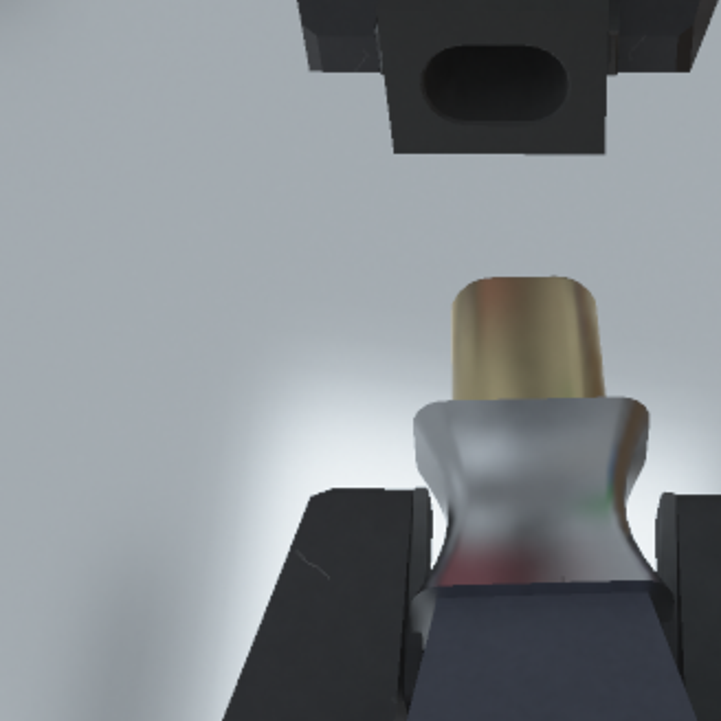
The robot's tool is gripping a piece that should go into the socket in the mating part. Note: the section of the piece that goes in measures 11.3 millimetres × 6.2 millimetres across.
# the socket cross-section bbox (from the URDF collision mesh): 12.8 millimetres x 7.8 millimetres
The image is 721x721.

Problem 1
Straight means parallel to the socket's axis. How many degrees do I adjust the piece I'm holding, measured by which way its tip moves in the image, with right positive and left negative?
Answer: 4°
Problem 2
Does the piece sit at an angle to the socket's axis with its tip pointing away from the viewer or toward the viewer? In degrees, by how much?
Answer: away, 5 deg
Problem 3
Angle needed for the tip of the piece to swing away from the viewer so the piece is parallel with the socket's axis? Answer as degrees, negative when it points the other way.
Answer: -5
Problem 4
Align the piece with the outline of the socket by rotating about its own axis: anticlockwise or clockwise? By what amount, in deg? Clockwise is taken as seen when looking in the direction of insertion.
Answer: anticlockwise, 2 deg
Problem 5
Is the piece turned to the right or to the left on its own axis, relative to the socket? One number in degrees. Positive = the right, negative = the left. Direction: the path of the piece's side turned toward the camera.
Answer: 2
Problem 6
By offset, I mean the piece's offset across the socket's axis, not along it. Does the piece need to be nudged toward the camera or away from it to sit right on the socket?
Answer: Away from it
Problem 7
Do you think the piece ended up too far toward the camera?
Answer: Yes
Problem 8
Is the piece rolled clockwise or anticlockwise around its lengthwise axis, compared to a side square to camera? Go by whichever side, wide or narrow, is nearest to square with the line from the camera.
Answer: clockwise
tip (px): [523, 307]
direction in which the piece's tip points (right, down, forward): [-0.05, -0.78, 0.62]
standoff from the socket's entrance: 28 mm
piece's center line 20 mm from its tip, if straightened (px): [515, 512]
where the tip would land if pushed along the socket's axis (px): [532, 81]
